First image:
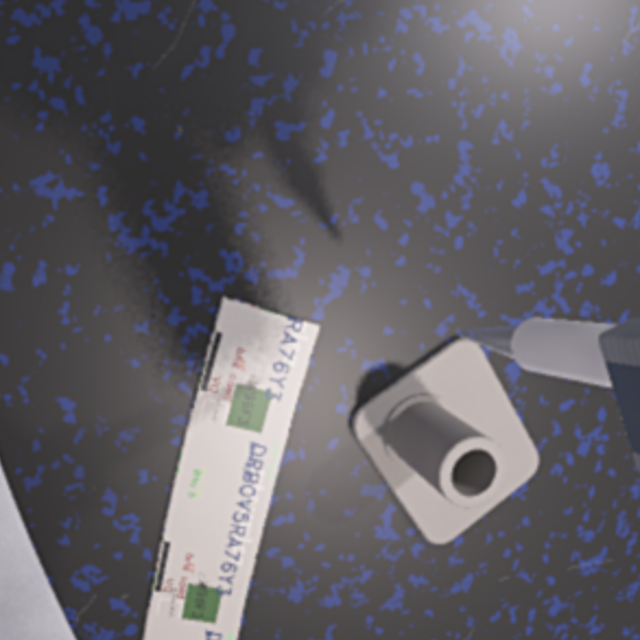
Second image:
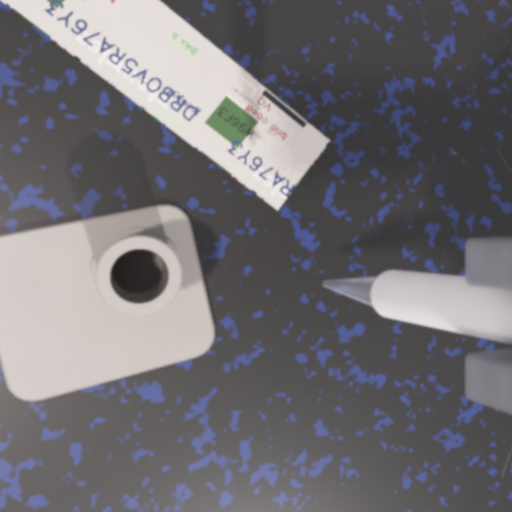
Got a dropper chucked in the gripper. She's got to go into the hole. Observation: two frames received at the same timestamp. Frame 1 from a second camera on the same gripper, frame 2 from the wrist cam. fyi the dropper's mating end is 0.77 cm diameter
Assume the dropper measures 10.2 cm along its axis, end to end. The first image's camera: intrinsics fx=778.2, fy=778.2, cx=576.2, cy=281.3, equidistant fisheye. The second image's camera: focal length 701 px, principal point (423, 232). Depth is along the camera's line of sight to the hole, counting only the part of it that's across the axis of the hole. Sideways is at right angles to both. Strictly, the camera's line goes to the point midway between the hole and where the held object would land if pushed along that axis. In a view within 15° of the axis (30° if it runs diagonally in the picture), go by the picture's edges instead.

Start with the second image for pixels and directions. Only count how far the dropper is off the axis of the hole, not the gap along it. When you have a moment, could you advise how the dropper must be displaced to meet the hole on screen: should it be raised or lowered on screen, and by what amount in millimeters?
Raised, 2 mm
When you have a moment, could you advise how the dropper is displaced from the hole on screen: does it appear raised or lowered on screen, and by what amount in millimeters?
Lowered, 2 mm
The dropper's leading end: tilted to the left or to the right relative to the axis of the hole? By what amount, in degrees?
left, 8°
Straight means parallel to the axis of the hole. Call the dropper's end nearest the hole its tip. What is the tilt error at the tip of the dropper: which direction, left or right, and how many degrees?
Left, 8°
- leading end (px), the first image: (462, 333)
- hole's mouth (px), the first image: (474, 473)
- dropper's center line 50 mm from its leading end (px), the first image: (579, 351)
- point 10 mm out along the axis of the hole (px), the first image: (492, 486)
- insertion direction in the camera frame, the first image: [-0.56, -0.14, 0.82]
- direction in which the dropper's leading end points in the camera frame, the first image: [-0.52, 0.00, 0.85]
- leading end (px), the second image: (325, 283)
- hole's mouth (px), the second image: (139, 276)
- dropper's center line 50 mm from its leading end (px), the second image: (432, 300)
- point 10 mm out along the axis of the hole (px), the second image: (140, 278)
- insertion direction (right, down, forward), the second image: [-0.39, 0.00, 0.92]
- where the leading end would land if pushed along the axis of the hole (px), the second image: (310, 279)
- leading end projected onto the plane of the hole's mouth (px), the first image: (435, 321)
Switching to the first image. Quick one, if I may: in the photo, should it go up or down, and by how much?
Down, 27 mm
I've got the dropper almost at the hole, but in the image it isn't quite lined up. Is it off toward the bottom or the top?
top
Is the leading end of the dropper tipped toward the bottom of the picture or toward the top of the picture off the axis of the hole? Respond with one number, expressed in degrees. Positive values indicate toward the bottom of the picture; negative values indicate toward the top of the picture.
5
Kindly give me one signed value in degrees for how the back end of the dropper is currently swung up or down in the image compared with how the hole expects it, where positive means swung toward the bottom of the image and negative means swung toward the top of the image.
-5°
